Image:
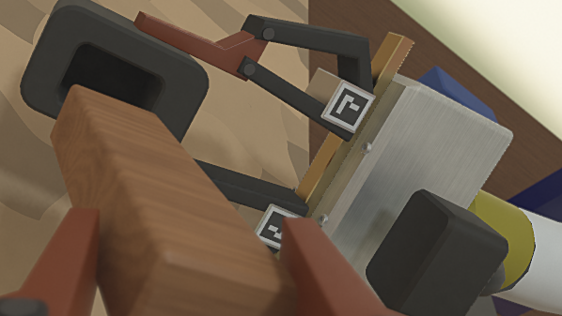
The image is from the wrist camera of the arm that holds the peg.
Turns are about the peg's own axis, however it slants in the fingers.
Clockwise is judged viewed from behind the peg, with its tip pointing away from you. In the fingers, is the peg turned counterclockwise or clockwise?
Clockwise
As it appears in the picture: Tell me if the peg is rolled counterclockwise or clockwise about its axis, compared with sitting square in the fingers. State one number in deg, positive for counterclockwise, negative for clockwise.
-23.8
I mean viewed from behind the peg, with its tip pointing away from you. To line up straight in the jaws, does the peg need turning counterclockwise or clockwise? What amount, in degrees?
Counterclockwise, 23.8 deg
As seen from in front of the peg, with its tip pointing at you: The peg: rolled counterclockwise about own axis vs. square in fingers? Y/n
Yes
